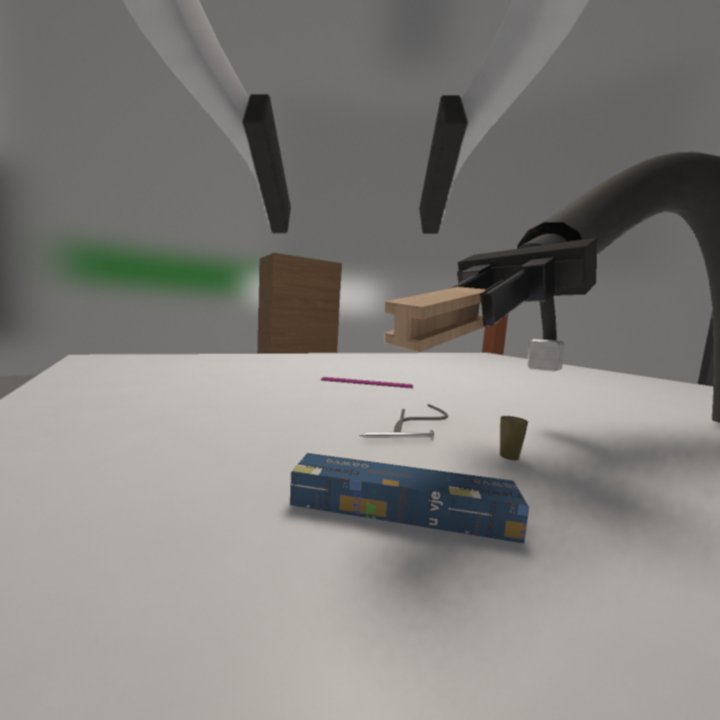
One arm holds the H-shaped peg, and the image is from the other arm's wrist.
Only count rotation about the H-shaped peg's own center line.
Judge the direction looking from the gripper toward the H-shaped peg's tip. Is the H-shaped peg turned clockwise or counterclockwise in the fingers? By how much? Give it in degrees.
counterclockwise, 8°
